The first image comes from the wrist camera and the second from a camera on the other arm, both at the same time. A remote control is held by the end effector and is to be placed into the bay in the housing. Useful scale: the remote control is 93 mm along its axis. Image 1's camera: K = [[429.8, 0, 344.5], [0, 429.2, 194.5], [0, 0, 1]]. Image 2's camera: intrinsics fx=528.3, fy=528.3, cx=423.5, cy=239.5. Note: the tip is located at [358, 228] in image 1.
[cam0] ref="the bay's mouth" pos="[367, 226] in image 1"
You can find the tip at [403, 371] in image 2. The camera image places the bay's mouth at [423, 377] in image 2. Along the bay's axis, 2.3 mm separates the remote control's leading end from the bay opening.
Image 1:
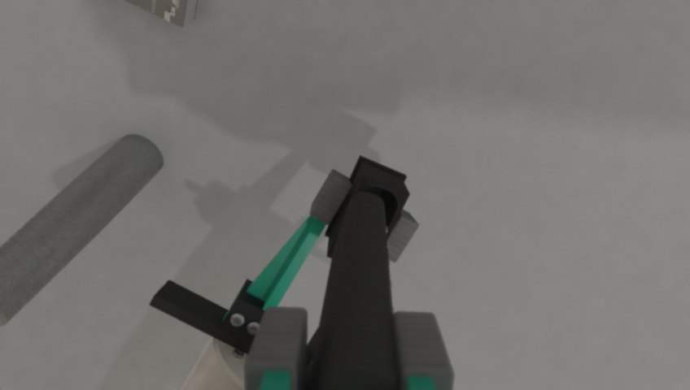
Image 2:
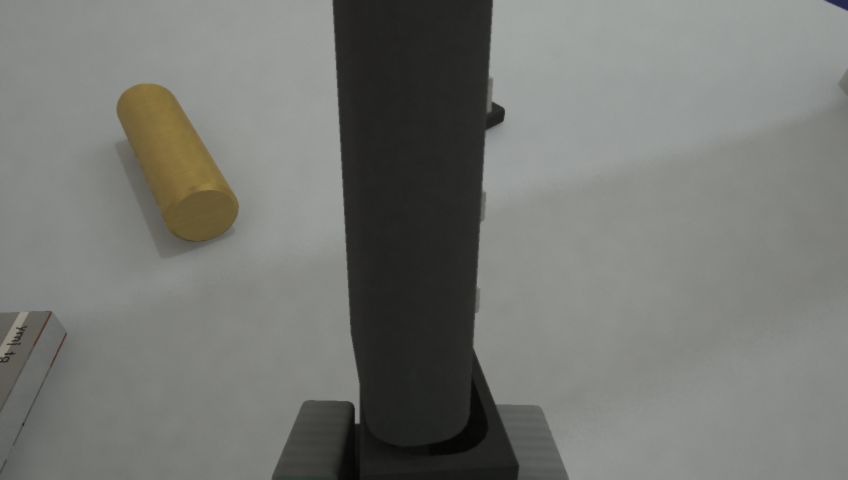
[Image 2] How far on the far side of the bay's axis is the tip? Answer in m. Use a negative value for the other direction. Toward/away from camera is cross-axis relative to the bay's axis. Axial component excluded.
-0.0018
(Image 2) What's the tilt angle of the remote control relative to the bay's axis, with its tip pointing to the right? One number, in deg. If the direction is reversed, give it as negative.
+2
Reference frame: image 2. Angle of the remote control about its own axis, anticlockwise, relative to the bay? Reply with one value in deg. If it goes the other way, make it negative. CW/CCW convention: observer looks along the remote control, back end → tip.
+6
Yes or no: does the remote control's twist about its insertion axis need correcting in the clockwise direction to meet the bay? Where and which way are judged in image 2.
Yes
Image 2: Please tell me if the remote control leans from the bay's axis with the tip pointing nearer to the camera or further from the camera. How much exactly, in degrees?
Further, 4°
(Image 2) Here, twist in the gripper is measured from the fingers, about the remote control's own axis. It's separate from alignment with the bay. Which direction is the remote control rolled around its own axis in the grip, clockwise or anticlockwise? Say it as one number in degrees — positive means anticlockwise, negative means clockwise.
-16
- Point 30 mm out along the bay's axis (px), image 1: [371, 259]
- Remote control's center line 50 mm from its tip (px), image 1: [353, 301]
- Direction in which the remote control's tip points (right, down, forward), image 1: [0.06, -0.32, 0.94]
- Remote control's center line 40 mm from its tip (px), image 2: [401, 92]
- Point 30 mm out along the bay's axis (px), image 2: [432, 185]
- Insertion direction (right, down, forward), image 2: [-0.04, 0.94, 0.35]
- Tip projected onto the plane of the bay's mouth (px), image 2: [403, 384]
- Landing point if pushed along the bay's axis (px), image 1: [358, 226]
